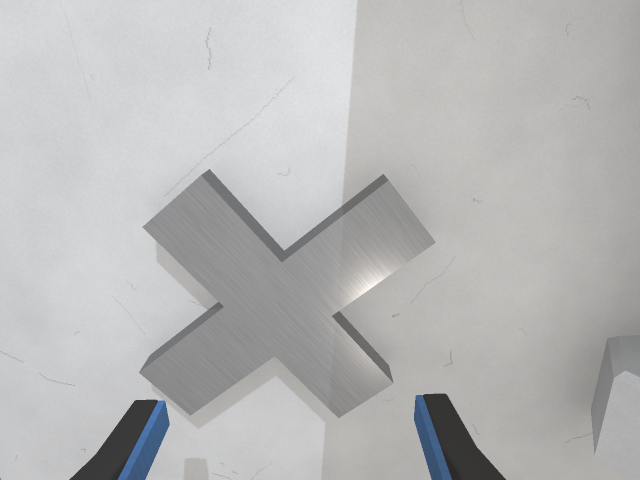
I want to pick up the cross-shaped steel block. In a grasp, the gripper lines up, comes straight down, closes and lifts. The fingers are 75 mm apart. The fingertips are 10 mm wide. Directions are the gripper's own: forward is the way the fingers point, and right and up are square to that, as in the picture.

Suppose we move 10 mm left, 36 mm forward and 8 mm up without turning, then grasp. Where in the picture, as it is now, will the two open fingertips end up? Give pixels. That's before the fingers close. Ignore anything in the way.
(172, 325) and (368, 321)

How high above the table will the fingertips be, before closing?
8 mm

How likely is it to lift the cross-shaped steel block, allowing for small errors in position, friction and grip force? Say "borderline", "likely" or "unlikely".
borderline
